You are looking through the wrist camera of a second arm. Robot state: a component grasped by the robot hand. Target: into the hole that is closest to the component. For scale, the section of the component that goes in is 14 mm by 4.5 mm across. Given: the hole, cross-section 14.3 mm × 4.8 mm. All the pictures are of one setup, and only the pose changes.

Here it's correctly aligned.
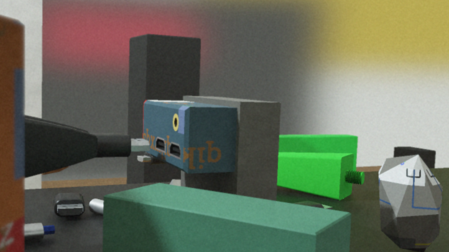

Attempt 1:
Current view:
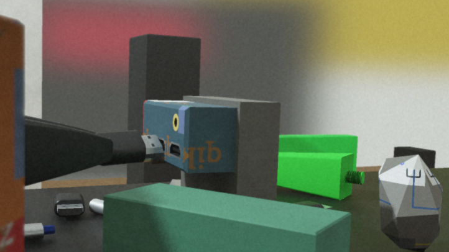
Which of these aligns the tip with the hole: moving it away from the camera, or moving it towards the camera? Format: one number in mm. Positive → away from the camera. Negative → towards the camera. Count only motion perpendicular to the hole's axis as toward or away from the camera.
0.0

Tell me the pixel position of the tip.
(159, 144)
